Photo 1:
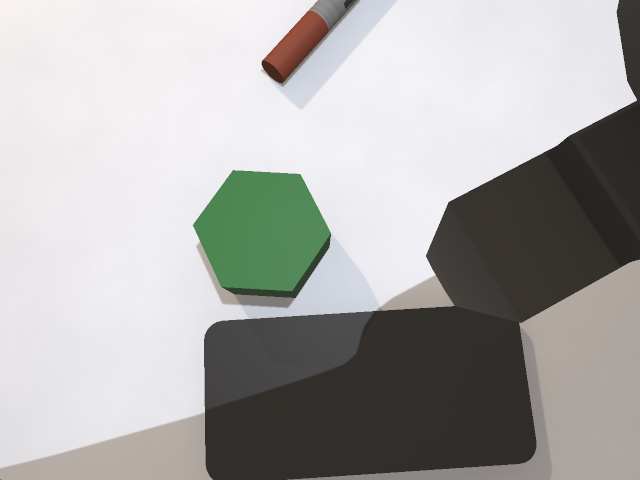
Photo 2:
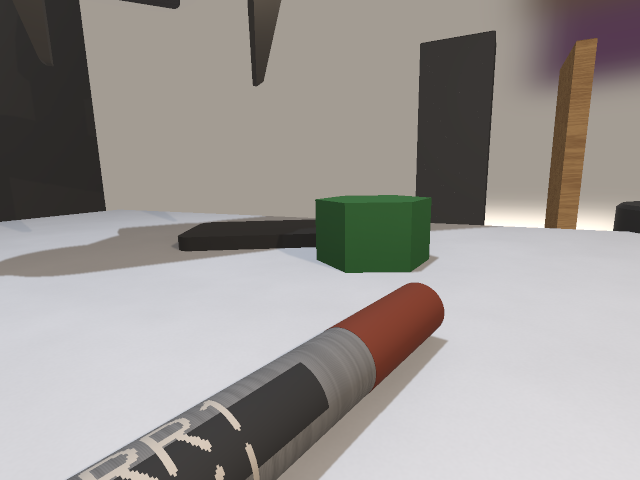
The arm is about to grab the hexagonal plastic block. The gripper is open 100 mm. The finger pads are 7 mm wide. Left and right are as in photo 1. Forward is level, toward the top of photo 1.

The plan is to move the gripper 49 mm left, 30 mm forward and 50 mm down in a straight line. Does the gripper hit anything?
No
